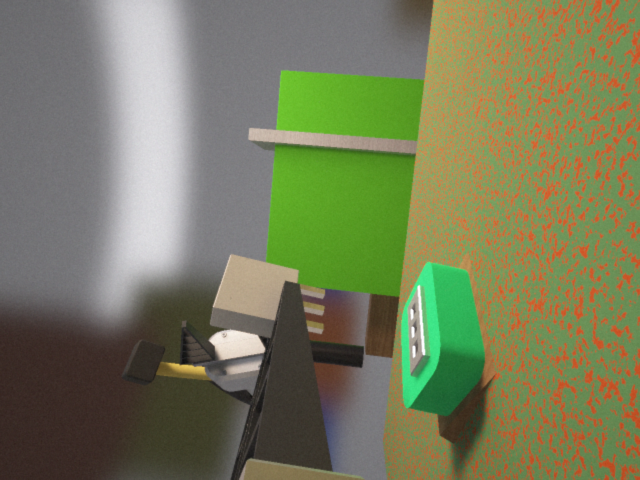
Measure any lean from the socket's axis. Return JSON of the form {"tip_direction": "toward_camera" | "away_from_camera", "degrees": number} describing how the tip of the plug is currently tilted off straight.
{"tip_direction": "away_from_camera", "degrees": 8.2}
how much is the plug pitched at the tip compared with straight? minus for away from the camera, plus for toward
-8.2°
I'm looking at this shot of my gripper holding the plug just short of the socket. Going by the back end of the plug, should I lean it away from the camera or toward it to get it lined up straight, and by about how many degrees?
Away from the camera, 8.2°
